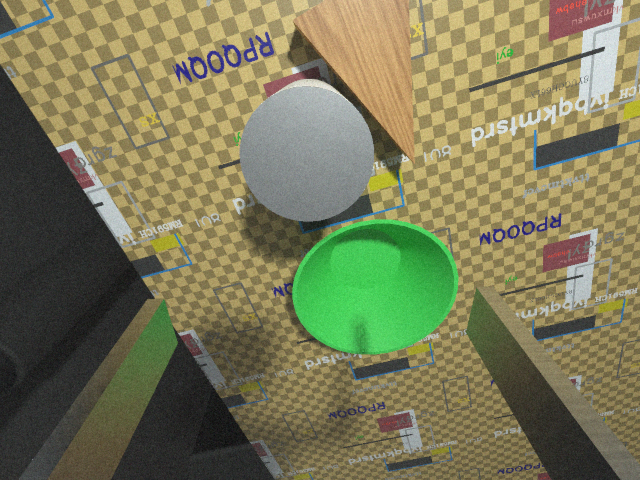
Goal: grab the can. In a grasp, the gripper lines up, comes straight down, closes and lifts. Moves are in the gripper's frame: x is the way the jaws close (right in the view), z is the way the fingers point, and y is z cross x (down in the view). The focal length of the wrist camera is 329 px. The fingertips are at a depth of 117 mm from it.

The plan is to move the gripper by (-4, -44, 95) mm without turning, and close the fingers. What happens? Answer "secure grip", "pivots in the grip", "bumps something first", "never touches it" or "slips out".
secure grip

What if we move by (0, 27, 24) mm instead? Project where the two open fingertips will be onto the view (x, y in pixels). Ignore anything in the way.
(206, 329) and (436, 321)

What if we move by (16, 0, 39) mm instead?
(240, 260) and (468, 252)

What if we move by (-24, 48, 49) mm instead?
(183, 329) and (373, 322)

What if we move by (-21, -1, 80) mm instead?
(187, 223) and (372, 217)

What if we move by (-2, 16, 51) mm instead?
(214, 275) and (418, 268)

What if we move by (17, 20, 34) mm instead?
(245, 300) and (466, 292)

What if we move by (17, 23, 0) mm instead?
(230, 362) and (502, 352)

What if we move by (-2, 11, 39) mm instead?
(205, 280) and (426, 272)
